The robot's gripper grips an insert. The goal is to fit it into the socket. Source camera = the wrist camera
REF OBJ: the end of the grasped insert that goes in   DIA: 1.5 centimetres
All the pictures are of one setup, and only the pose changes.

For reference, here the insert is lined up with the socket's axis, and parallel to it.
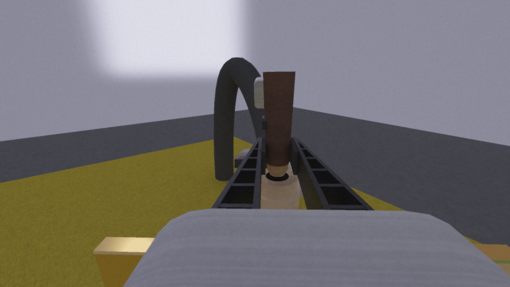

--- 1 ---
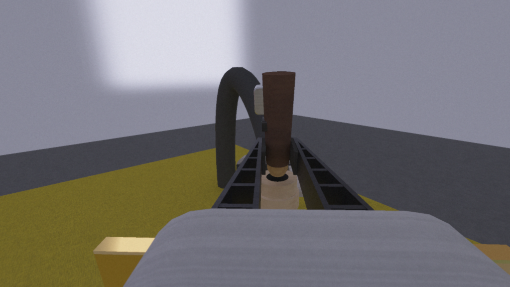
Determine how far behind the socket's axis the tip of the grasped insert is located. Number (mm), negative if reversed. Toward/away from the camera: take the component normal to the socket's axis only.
-5
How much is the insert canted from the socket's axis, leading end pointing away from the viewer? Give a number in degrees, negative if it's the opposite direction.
+7
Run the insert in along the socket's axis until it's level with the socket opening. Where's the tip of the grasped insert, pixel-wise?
[277, 179]

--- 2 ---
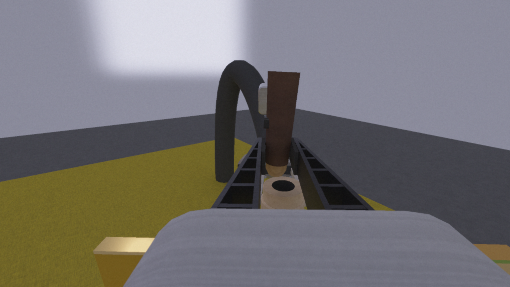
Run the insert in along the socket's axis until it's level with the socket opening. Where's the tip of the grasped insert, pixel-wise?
[275, 185]

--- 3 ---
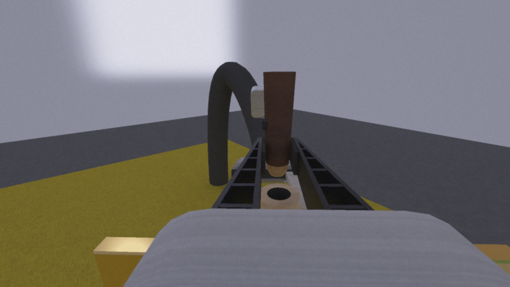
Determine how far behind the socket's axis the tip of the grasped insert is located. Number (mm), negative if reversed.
+8
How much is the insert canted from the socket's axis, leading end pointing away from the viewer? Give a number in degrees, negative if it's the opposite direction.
+1
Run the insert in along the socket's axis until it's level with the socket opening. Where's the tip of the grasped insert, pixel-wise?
[276, 188]

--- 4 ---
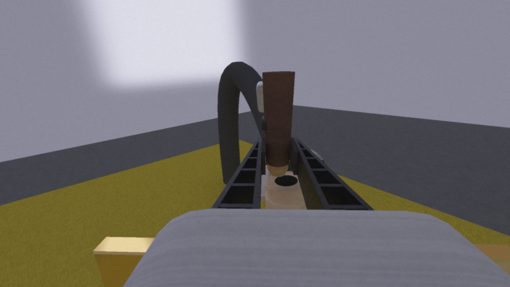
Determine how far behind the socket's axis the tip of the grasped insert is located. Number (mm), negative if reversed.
0
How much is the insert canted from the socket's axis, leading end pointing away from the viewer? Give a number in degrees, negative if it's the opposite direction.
+2
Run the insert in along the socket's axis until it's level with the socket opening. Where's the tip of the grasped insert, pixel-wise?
[277, 180]

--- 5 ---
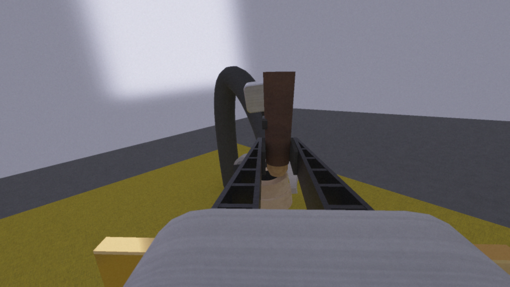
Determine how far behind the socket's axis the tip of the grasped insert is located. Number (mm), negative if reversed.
-3
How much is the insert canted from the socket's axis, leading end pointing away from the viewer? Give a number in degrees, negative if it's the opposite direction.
+1
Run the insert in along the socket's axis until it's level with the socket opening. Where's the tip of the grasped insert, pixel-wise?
[277, 175]

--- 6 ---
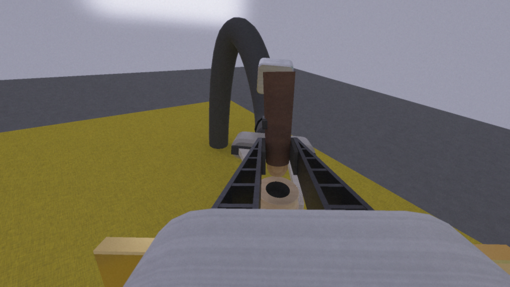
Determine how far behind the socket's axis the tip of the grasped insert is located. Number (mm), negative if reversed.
+10
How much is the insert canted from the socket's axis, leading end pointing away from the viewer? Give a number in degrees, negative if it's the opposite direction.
-10
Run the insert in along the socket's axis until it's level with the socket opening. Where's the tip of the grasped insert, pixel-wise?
[276, 179]
